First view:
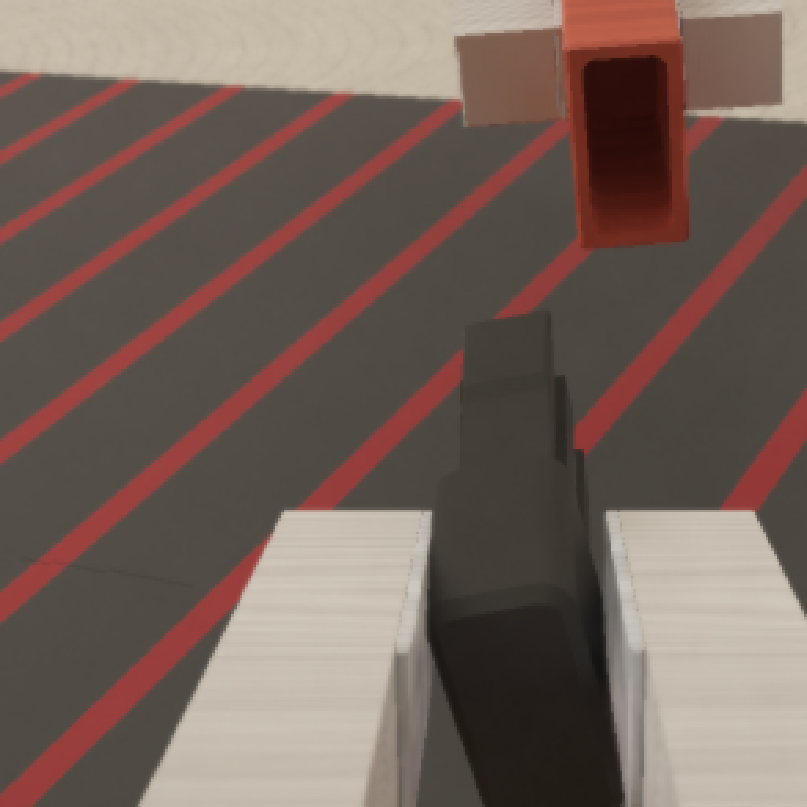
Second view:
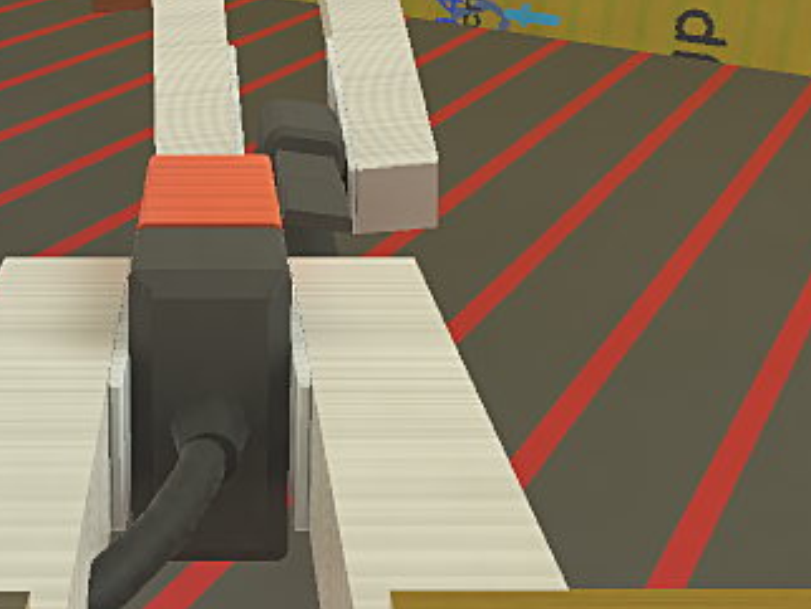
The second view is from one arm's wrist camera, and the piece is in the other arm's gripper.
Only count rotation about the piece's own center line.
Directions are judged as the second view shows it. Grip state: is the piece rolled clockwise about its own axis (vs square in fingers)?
Yes

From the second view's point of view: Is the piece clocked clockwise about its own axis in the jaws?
Yes

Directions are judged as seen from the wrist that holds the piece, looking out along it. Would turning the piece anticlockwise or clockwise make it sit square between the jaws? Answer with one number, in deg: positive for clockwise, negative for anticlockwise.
+13

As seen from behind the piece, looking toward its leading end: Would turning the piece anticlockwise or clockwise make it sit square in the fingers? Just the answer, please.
Clockwise
